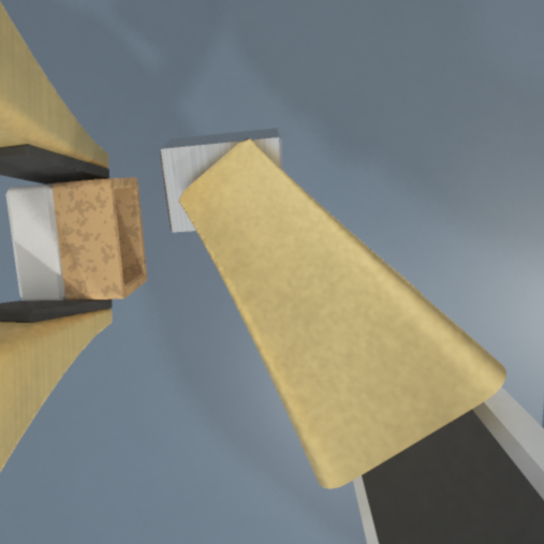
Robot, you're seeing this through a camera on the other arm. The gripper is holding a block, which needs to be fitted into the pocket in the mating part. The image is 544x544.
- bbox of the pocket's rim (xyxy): [114, 186, 144, 287]
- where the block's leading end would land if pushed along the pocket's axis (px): (127, 188)
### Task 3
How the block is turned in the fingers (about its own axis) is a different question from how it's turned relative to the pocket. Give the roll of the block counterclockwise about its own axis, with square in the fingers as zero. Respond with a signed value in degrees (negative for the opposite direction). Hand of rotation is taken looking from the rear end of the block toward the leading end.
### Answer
13
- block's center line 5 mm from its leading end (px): (192, 182)
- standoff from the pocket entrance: 9.6 mm
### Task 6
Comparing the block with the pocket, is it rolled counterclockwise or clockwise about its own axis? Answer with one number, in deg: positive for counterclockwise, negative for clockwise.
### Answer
13
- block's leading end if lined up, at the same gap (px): (172, 232)
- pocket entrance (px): (130, 234)
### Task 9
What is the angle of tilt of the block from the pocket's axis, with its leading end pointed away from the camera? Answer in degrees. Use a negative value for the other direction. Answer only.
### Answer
-1
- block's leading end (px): (169, 184)
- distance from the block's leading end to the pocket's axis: 10.3 mm
